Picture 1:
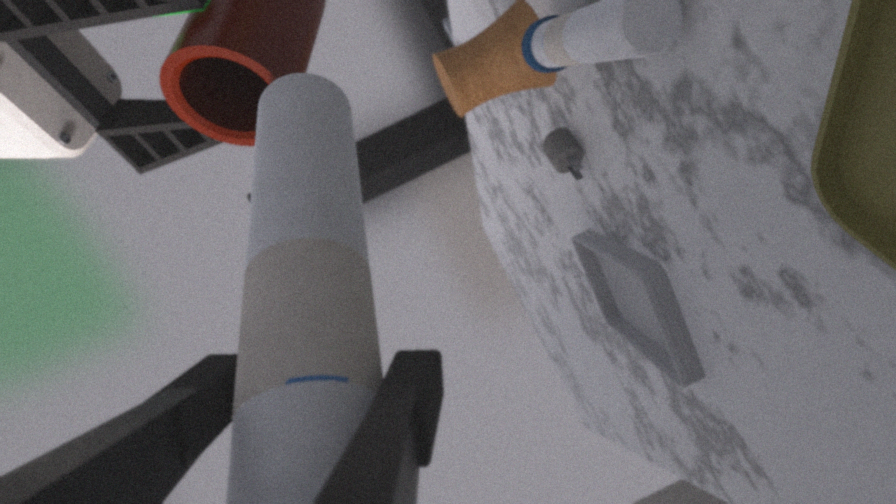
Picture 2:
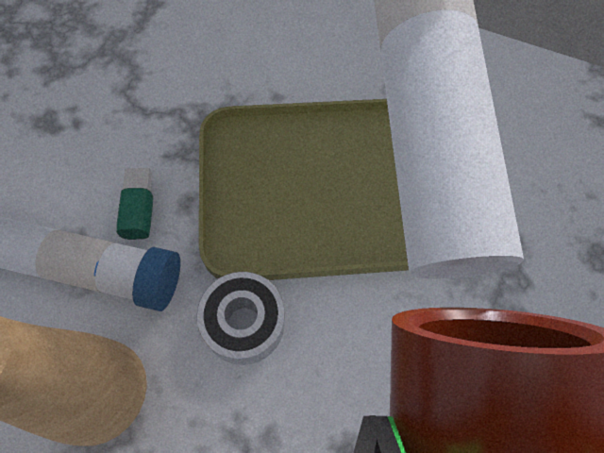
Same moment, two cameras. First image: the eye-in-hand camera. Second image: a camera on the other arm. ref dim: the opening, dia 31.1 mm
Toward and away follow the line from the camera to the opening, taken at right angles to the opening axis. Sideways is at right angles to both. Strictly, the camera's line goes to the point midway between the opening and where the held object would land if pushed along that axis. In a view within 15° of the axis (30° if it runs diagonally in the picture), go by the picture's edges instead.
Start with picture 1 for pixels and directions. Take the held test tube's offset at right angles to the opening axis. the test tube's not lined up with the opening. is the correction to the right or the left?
to the left
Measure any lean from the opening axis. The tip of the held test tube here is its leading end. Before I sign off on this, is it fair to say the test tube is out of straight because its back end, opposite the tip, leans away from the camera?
No
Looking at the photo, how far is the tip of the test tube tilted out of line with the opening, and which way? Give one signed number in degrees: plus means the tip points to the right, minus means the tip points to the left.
-8°
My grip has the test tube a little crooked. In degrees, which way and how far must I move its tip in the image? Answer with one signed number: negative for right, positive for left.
-8°
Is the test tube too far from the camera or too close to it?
Too close to the camera, by 16.4 mm.
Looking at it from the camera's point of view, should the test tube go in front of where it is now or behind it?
behind
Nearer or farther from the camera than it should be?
nearer
